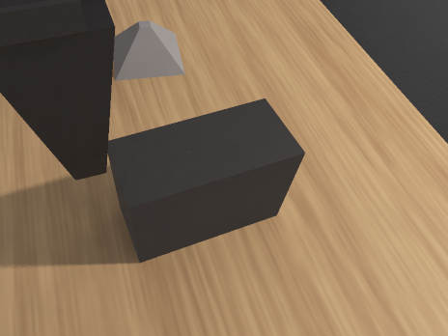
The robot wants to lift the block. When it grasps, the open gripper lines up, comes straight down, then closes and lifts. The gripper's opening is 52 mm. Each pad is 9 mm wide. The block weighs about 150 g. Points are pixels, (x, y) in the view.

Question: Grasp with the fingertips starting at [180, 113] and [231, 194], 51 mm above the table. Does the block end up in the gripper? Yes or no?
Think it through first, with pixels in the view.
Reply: Way in: clear.
The fingers overlap it by 4 mm from their tips.
Width at the pads: 37 mm
Once gripped, the pads press on it head-on.
Weight: about 150 g
Center of mass: [200, 182], 1 mm horizontally from the middle of where it's gripped
The pads can hold that.
Answer: Yes
